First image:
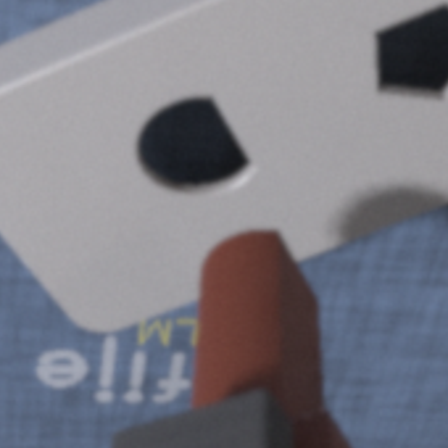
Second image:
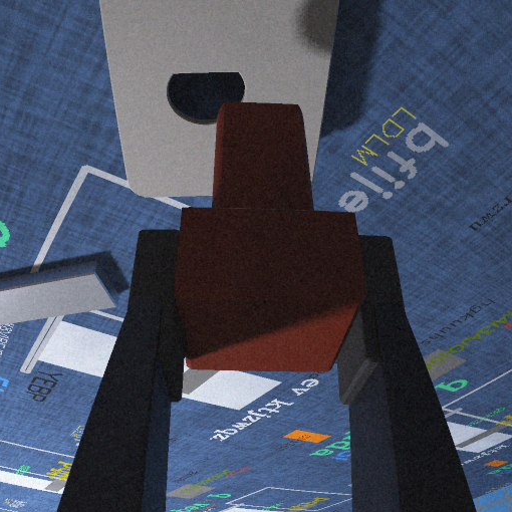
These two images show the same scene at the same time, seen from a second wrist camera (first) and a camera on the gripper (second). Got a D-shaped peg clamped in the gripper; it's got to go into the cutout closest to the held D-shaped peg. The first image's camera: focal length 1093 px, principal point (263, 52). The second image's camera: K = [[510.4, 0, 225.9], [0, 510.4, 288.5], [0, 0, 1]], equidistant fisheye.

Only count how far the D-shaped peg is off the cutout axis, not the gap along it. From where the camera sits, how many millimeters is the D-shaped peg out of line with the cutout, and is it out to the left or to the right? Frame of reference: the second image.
11.3 mm, to the right

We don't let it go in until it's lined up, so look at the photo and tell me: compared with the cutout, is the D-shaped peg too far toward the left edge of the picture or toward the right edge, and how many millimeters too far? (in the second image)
Toward the right edge, 11.3 mm

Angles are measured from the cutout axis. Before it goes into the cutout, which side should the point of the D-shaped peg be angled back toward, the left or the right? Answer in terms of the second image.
It should be angled back toward the left.

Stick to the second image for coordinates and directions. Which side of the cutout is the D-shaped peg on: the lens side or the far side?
the lens side

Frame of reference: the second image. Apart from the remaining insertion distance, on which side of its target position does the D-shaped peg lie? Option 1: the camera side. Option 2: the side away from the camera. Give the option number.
1

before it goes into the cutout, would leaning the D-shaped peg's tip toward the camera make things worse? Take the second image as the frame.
yes
